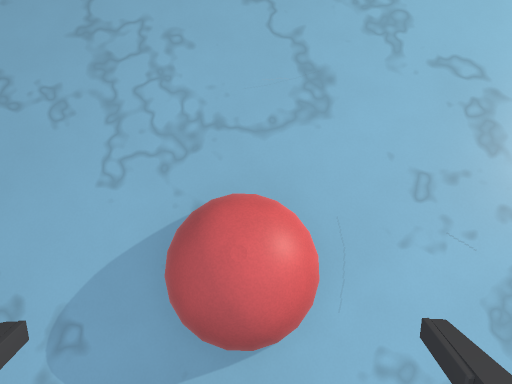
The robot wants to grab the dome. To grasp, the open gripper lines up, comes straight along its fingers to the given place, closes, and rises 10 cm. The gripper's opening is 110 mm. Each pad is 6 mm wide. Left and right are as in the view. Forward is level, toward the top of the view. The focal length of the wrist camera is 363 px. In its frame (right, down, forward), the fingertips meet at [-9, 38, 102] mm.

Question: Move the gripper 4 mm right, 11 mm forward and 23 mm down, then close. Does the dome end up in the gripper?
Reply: No

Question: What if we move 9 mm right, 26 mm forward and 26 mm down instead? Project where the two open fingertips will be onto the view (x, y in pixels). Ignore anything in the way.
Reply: [110, 254] and [405, 251]

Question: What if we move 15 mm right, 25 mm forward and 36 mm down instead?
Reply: [133, 263] and [411, 261]
